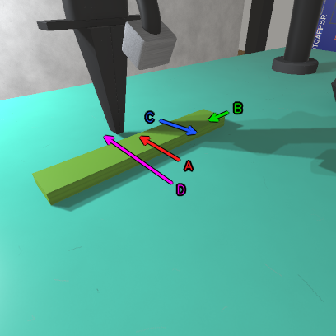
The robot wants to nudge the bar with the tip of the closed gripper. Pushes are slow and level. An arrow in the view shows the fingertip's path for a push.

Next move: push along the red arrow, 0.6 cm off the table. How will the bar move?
It slides, and turns counterclockwise by about 10° (seen from above).
